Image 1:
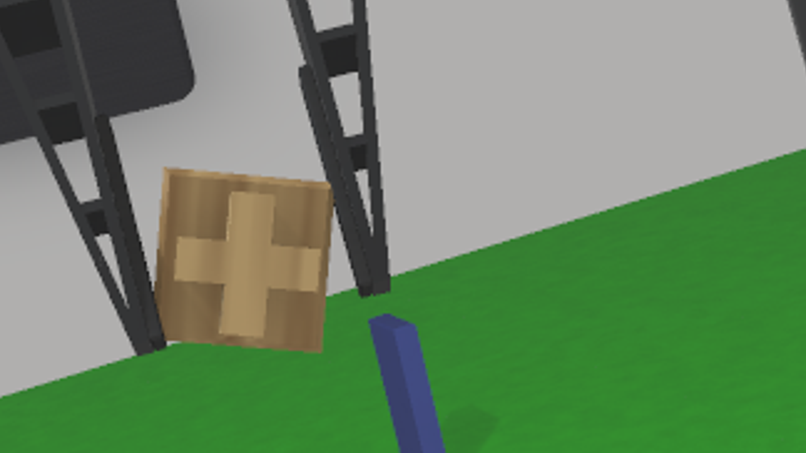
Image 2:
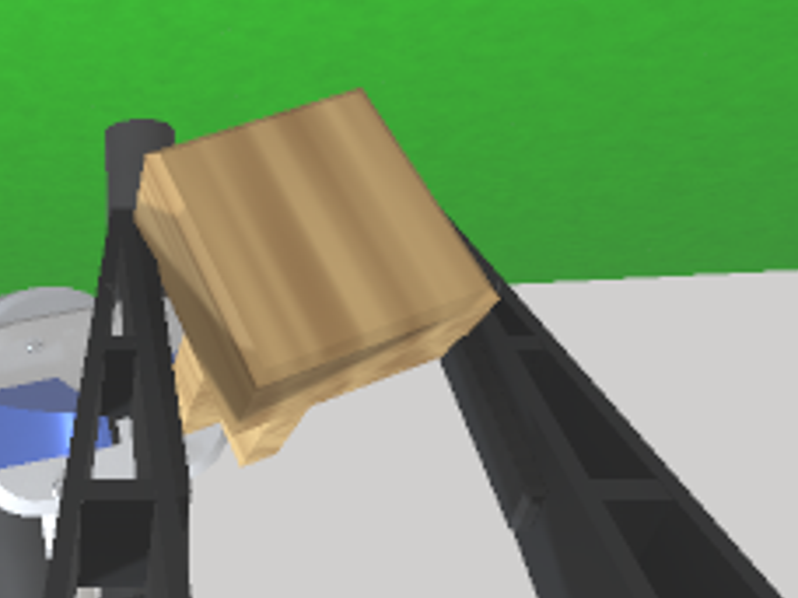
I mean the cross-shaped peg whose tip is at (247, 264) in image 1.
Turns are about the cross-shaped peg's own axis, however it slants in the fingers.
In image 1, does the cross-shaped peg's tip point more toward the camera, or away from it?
Toward
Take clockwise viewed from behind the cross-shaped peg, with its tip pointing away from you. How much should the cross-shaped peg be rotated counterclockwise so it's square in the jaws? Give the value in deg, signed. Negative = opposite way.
-19
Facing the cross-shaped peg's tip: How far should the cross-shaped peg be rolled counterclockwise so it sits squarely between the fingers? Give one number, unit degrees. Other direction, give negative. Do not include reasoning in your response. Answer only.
19
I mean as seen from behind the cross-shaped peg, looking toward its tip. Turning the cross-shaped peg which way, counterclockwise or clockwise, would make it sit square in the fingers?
Clockwise
